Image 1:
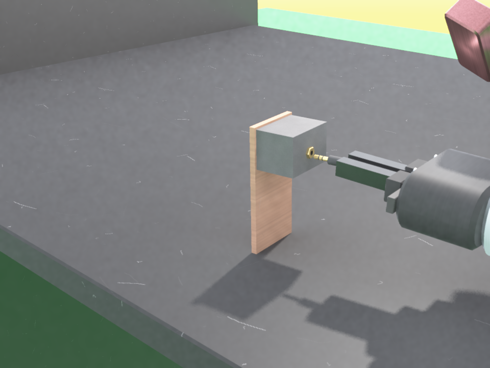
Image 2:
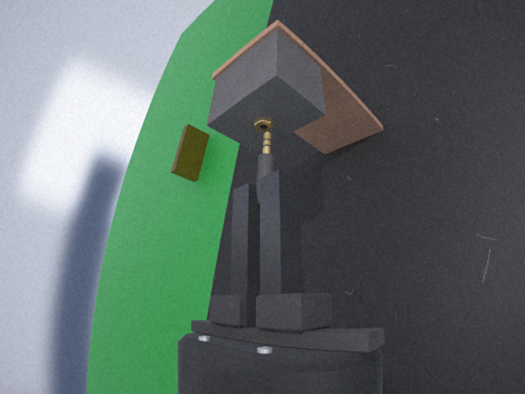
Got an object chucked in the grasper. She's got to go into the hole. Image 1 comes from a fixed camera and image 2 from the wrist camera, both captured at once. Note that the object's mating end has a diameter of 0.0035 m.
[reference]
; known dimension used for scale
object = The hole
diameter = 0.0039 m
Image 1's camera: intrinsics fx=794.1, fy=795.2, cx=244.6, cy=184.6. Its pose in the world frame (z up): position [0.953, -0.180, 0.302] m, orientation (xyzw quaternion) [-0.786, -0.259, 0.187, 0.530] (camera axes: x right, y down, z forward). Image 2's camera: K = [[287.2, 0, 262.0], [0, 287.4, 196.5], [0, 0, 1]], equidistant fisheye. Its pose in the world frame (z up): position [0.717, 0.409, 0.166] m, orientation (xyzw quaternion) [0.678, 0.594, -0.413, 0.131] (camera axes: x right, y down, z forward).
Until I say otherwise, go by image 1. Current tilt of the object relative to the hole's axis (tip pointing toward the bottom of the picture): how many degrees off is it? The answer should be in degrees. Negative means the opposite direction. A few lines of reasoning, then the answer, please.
Tip at (314, 156)
10 mm back along its center line: (325, 158)
If it were straight, that would be at (325, 159)
The difference has a component of 0.2 px toward the top of the picture
At about 1.27 px/mm, that's 0.2 / 1.27 = 0.2 mm
Its rear end leans asin(0.2 / 10) = 1° that way, so its tip points toward the bottom of the picture
So: 1
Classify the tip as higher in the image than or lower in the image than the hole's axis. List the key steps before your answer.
Tip at (314, 156), hole at (311, 152)
Gap along the axis ≈ 2.7 mm
Pushed straight in, it lands at (311, 156)
Its miss has a component of 3.0 px toward the bottom of the picture
Scale that way ≈ 1.26 px/mm
Offset = 3.0 / 1.26 = 2.4 mm
So: Lower
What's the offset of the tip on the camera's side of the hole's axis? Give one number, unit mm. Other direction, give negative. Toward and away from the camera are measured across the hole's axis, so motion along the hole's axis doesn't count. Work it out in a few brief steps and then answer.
Image 1: tip at (314, 156), hole at (311, 152)
Image 2: tip at (267, 133), hole at (263, 126)
Let g be the gap along the axis, d the offset away from image 1's camera, and s the offset downward in image 1
s ≈ 2.4 mm
In image 1 it looks 2.9 mm out along the axis: 0.86 g + 0.51 d = 2.9
In image 2 it looks 2.0 mm across the axis (right is positive): 0.91 d + 0.42 s = 2.0
Solving: g = 2.7 mm, d = 1.1 mm
So: -1.1
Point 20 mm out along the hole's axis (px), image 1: (333, 157)
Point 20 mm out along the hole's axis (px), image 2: (261, 161)
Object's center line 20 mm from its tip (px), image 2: (265, 168)
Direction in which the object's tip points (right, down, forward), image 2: [0.05, -0.91, 0.42]
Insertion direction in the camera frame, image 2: [0.05, -0.91, 0.40]
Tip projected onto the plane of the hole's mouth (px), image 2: (267, 129)
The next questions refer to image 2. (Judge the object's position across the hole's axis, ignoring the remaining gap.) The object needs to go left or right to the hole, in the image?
Left
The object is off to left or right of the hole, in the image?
Right
